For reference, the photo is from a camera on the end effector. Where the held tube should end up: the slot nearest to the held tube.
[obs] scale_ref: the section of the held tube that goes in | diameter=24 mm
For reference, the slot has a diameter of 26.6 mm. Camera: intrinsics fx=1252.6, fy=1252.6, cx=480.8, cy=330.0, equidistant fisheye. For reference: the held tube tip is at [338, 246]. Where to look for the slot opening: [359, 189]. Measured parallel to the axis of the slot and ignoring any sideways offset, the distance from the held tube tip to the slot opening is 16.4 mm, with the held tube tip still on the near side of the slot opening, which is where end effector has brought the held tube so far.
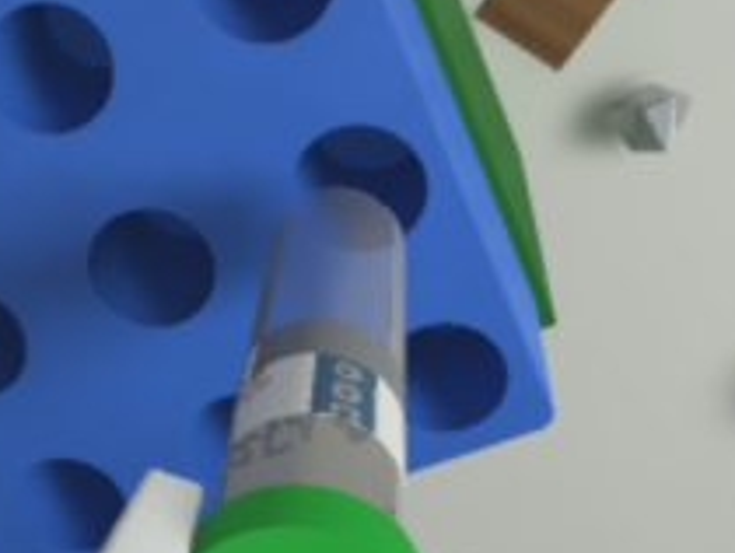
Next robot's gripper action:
Move the held tube 2.6 mm right and 4.9 mm closer to the camera. Then guide it straight in.
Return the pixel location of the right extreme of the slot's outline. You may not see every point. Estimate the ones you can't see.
[427, 197]
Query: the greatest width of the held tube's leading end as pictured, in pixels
118
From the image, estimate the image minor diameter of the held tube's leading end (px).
106
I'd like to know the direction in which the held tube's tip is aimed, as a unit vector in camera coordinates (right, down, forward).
[-0.05, -0.48, 0.88]
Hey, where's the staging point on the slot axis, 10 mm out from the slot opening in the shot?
[357, 209]
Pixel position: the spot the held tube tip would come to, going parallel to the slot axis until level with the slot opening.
[343, 210]
